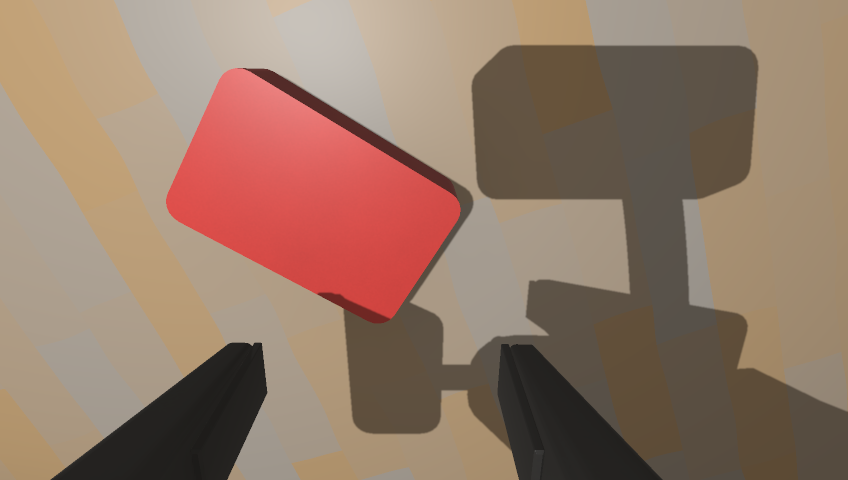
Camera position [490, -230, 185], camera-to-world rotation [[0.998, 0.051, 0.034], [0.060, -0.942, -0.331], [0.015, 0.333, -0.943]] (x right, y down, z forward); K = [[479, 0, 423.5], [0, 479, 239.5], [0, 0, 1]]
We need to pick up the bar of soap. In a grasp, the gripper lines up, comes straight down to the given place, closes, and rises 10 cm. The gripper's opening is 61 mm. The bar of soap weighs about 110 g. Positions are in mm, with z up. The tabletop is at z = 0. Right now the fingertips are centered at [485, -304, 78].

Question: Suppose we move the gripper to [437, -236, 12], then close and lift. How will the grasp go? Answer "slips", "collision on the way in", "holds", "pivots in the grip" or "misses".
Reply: slips
